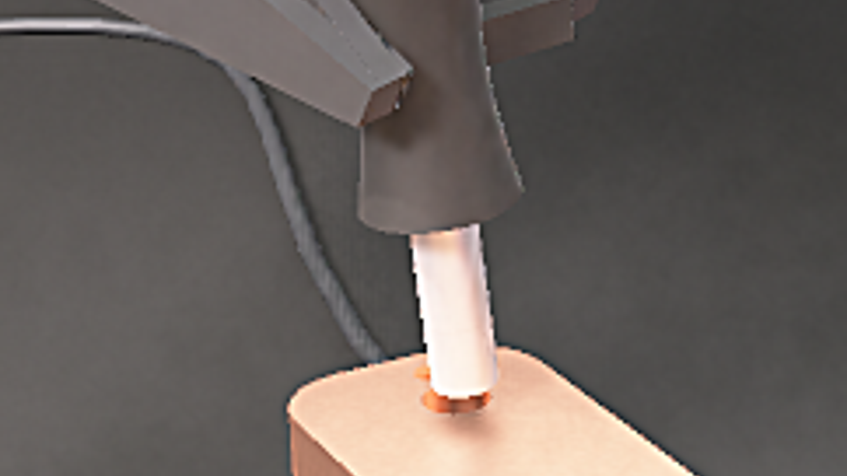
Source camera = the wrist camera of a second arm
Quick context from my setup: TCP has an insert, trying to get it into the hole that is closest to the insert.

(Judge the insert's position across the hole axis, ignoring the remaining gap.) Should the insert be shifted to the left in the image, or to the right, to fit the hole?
It should be shifted to the left.
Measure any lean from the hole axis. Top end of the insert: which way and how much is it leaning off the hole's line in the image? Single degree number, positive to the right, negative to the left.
-6°
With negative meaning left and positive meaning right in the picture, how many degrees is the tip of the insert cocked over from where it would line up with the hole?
6°
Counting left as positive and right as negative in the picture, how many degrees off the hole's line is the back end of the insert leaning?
6°
